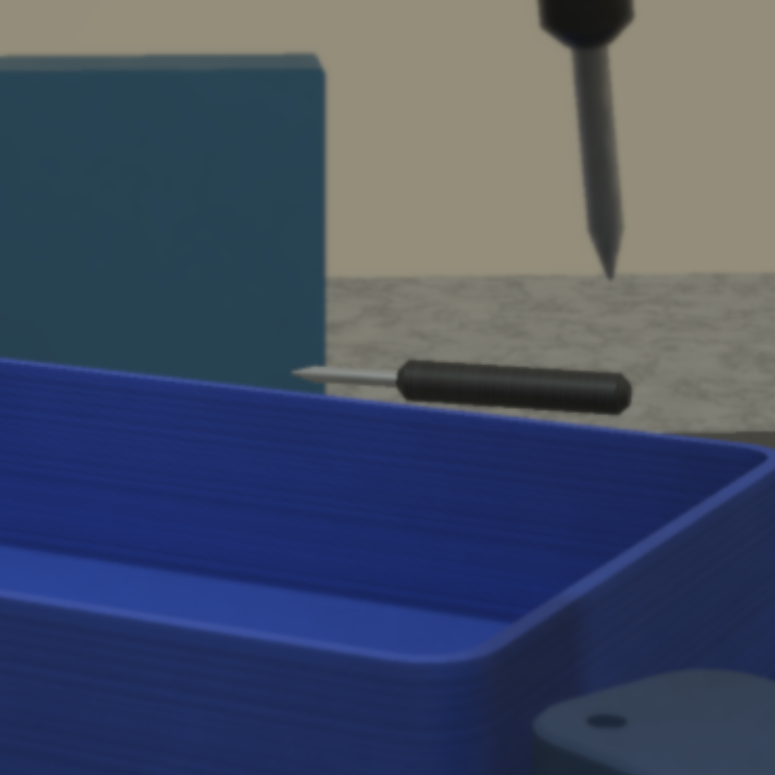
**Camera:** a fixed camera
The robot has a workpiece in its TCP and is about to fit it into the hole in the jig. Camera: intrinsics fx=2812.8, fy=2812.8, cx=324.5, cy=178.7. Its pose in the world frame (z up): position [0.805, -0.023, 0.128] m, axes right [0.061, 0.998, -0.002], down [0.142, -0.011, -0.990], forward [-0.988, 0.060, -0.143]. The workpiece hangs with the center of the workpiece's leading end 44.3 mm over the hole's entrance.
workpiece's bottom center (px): [610, 279]
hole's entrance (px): [606, 721]
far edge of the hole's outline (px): [606, 714]
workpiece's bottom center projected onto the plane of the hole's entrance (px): [604, 731]

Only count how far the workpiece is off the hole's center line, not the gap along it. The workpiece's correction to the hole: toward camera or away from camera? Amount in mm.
Away from camera, 2.9 mm.

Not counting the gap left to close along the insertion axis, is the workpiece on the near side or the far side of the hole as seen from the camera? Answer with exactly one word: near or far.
near

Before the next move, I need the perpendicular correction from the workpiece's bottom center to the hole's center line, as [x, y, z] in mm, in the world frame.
[-2.8, 0.6, 0.0]

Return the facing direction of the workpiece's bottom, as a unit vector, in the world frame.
[-0.17, 0.12, -0.98]

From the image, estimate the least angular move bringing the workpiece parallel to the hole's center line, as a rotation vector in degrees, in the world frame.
[-7, -10, 0]

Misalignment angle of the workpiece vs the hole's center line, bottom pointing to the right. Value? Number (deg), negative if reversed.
5

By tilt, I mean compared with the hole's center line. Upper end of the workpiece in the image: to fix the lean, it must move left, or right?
right

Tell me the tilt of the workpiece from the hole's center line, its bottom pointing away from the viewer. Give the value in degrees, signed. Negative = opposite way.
11

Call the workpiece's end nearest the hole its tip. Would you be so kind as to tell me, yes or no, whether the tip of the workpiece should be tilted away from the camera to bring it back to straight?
No

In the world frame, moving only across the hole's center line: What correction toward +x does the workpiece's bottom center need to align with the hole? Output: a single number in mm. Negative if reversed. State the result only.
-2.8
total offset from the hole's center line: 2.9 mm
